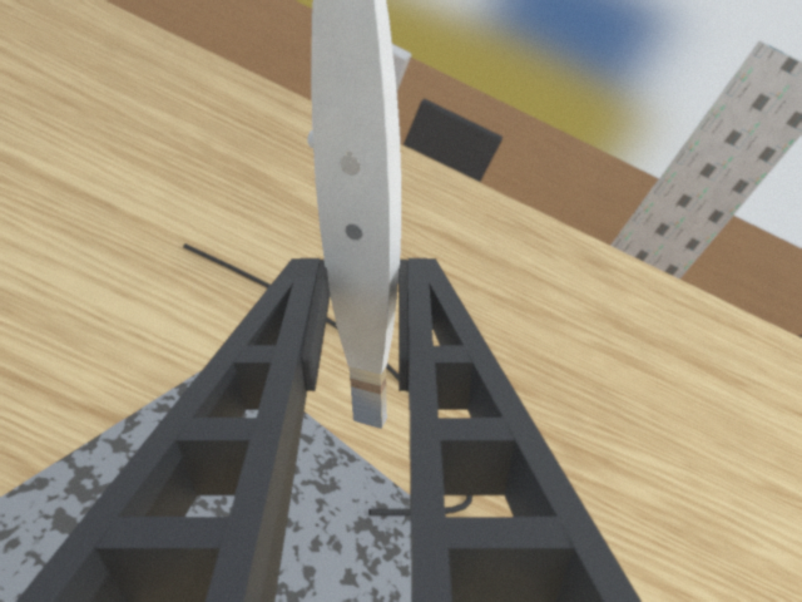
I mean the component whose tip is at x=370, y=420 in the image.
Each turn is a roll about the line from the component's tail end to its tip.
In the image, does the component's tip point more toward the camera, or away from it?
Away
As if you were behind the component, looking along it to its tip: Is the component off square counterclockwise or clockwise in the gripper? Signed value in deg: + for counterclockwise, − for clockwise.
-19
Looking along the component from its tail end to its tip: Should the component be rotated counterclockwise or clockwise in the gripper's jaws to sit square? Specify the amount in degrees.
Counterclockwise, 19 deg
